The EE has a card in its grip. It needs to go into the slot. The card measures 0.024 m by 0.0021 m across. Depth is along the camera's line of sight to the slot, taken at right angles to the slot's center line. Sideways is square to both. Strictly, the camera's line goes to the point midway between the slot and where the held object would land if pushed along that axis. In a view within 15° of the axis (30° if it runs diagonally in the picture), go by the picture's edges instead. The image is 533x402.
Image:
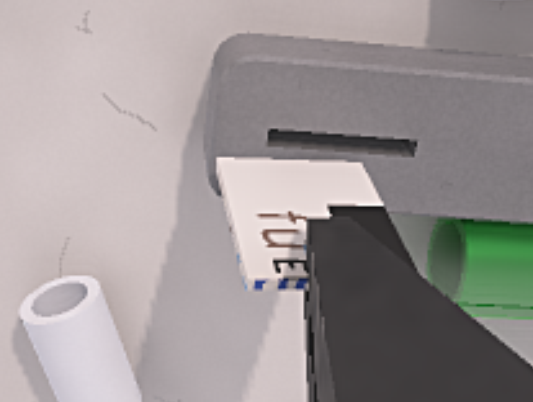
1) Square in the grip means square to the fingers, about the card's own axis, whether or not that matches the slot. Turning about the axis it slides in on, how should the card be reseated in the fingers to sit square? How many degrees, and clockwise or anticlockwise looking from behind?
6 degrees anticlockwise

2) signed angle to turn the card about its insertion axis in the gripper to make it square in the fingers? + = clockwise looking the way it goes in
-6°

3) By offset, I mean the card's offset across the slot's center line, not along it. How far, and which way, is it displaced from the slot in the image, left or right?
9.3 mm left

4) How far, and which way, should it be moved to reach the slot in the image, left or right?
9.3 mm right

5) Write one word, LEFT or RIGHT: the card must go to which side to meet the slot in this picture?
RIGHT

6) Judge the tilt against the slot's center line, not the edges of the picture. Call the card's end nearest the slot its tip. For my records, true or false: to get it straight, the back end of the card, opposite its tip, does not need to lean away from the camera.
True

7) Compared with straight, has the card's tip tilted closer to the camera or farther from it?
Closer to the camera.
